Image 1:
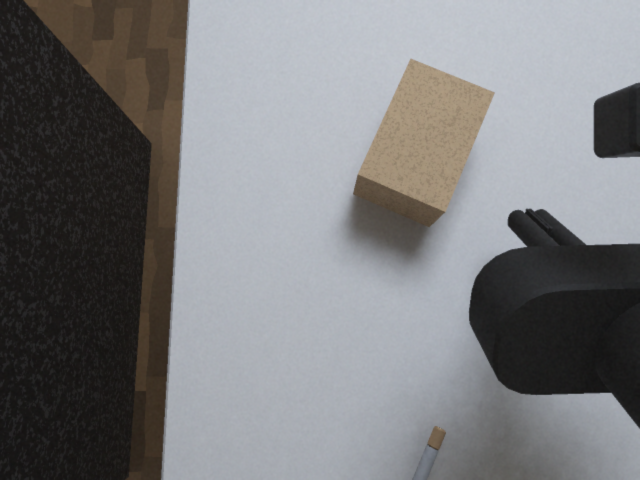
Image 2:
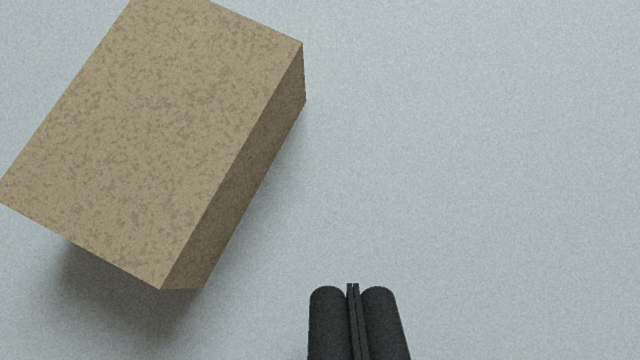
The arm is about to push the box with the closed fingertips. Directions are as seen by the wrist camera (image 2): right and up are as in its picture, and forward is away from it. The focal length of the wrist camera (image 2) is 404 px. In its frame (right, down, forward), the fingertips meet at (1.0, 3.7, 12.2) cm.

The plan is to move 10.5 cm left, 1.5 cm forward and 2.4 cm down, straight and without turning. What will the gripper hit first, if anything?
Nothing
